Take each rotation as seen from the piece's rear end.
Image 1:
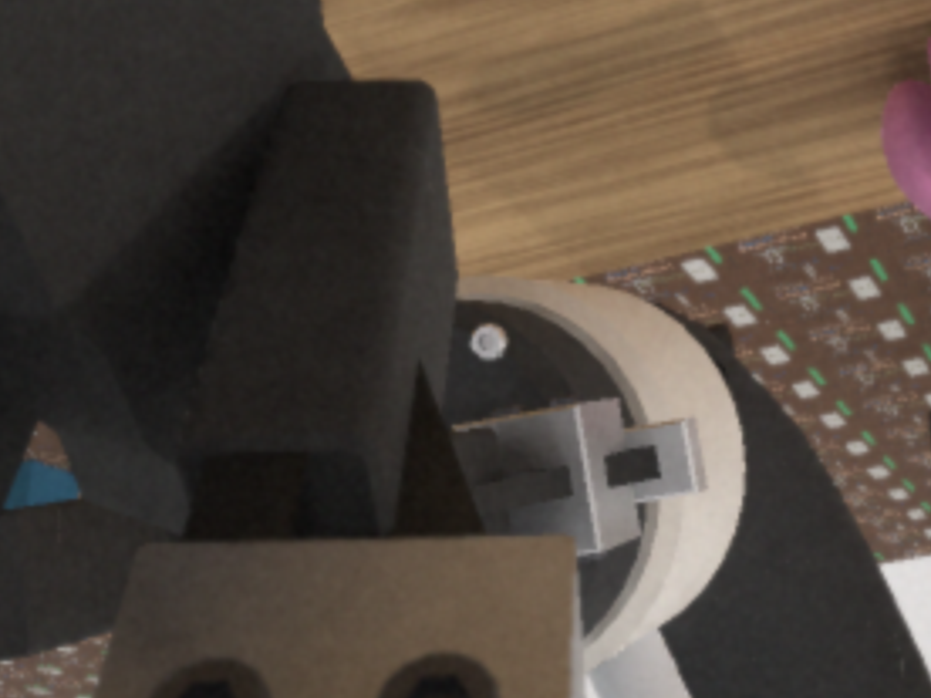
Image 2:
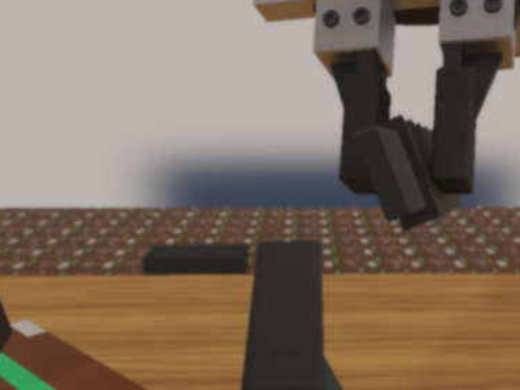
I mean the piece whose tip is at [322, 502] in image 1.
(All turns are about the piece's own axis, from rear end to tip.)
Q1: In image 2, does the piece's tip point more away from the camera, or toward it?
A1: Toward
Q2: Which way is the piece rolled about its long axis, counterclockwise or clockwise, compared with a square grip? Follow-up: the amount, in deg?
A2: 21° clockwise
